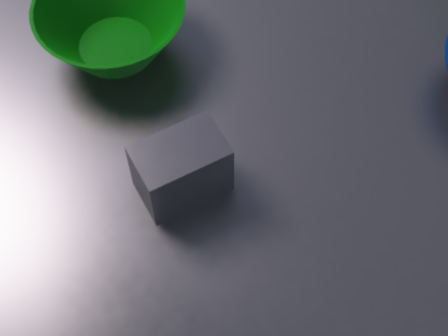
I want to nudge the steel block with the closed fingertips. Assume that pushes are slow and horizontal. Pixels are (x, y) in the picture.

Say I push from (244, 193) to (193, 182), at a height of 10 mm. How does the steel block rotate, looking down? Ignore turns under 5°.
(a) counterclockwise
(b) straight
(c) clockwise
a
